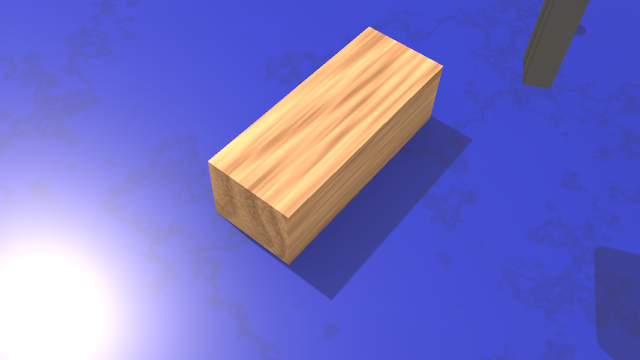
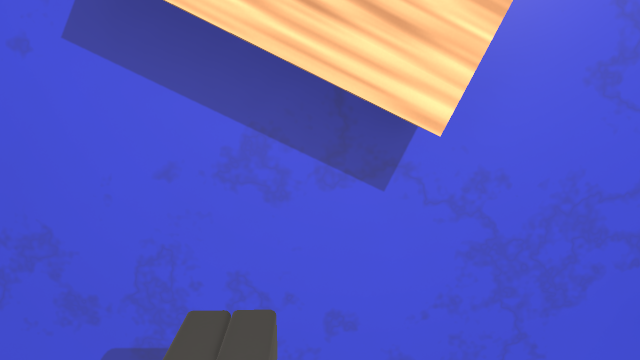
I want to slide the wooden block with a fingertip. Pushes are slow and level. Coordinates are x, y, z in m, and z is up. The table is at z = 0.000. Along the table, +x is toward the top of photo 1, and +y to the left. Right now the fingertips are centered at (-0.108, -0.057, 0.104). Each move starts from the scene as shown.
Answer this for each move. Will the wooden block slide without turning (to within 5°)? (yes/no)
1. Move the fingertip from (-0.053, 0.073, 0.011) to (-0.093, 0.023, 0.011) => no
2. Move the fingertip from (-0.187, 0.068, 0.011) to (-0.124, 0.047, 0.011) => yes
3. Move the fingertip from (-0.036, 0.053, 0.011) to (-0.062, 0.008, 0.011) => no
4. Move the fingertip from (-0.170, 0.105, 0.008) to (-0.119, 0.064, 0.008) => yes
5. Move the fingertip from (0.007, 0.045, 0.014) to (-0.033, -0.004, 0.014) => no
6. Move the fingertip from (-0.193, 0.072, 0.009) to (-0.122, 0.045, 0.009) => yes
